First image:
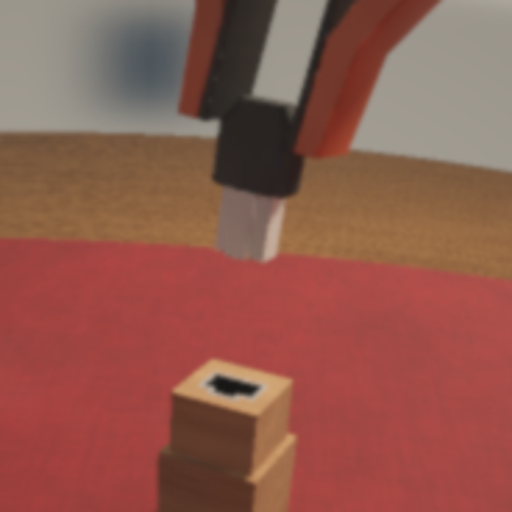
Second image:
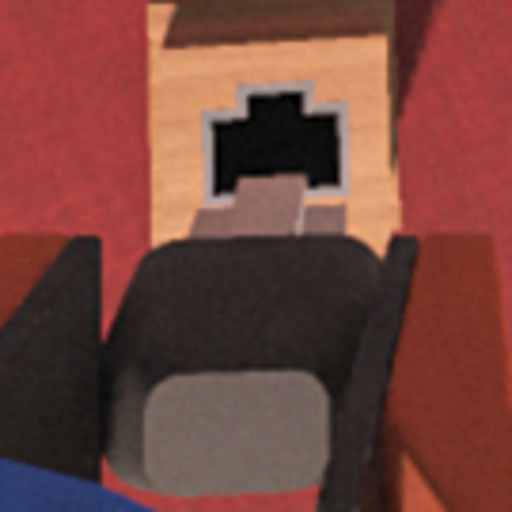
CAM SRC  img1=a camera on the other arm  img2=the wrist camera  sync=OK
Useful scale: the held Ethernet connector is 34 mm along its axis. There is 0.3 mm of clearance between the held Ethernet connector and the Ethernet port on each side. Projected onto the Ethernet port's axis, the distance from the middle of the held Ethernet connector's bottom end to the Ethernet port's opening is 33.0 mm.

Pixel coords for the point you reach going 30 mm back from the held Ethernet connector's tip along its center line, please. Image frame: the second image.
(242, 405)

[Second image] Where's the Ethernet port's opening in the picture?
(276, 153)

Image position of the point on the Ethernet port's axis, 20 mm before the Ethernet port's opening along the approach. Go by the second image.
(279, 208)

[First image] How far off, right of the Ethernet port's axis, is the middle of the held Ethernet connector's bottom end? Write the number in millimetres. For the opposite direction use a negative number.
0.4

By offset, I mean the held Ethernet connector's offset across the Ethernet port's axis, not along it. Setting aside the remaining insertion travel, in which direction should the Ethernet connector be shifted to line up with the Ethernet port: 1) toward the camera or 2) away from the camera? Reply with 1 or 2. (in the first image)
2

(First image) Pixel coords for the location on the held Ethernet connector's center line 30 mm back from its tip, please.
(265, 119)

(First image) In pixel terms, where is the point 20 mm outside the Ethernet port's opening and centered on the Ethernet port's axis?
(239, 306)

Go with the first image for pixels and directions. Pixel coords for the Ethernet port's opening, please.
(233, 385)

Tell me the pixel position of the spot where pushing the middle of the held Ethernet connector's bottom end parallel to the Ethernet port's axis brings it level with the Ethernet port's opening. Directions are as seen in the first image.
(235, 387)

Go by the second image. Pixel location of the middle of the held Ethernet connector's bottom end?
(272, 248)

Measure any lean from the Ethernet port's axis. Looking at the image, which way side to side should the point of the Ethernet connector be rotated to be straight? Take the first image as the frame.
Right

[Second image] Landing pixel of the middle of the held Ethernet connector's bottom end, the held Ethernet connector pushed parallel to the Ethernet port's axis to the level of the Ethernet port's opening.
(269, 149)

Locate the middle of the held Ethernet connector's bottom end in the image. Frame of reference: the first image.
(245, 253)
